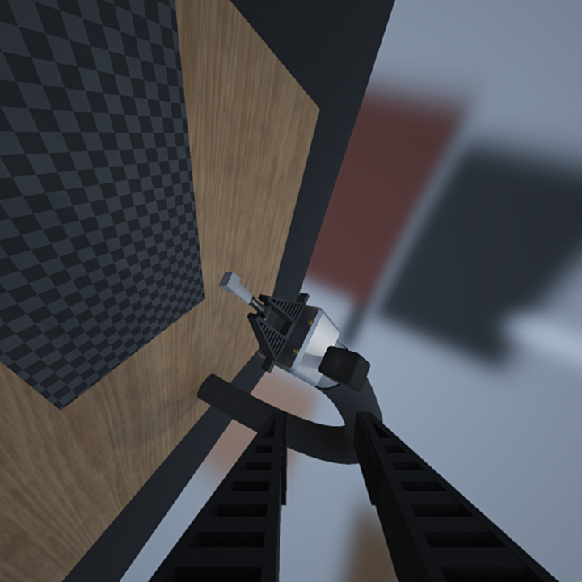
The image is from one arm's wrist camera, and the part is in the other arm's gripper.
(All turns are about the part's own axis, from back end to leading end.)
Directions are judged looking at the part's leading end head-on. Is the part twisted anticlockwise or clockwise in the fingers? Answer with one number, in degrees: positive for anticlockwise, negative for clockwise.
14
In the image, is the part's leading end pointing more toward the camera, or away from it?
Toward
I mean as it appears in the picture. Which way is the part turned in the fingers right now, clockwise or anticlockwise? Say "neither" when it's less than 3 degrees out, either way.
Anticlockwise
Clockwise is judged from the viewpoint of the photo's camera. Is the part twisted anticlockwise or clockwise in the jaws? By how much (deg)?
Anticlockwise, 14 degrees
